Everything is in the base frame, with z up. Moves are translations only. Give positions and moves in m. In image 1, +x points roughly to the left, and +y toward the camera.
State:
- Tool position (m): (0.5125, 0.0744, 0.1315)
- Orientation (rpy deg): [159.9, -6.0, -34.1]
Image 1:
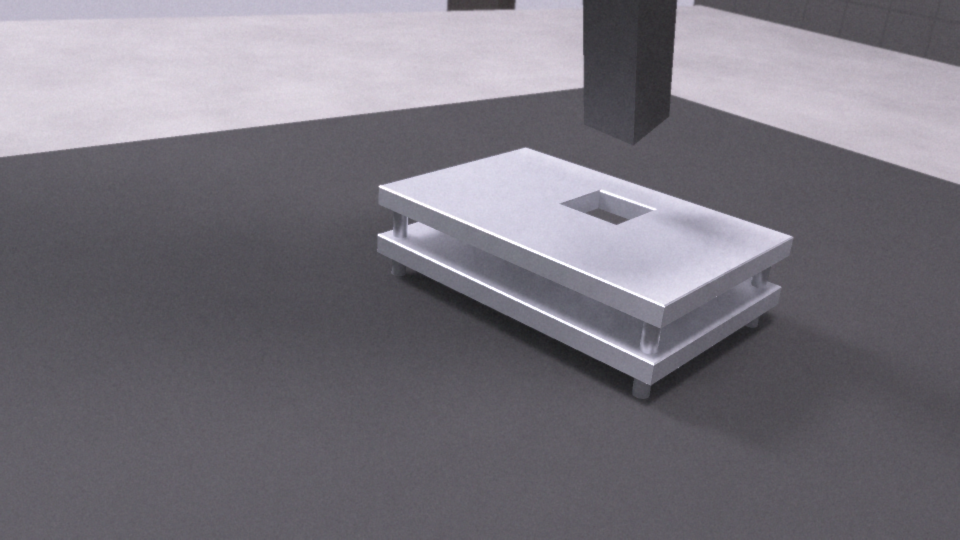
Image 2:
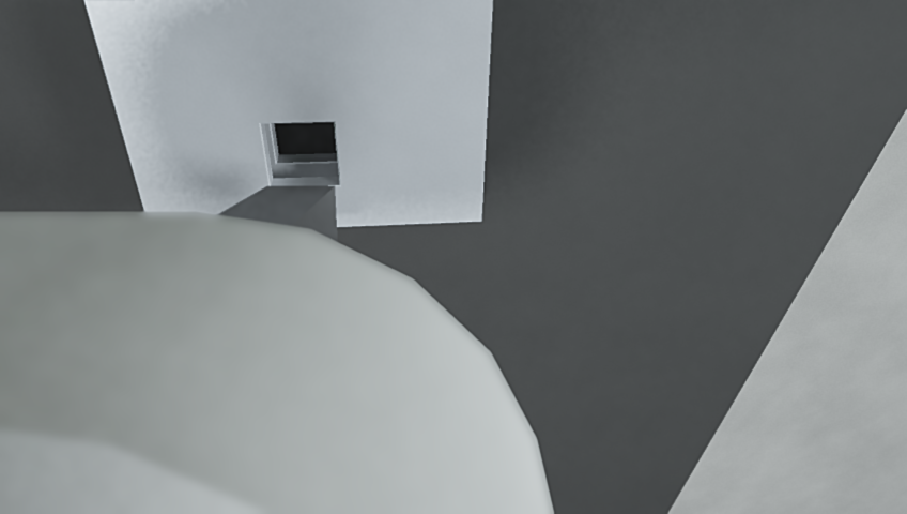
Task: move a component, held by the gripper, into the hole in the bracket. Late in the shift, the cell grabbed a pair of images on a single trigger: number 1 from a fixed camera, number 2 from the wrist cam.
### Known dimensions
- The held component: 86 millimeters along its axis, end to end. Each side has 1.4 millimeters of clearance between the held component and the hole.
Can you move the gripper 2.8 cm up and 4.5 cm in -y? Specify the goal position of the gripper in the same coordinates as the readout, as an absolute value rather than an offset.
(0.5125, 0.0294, 0.1595)
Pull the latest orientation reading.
[159.9, -6.0, -34.1]
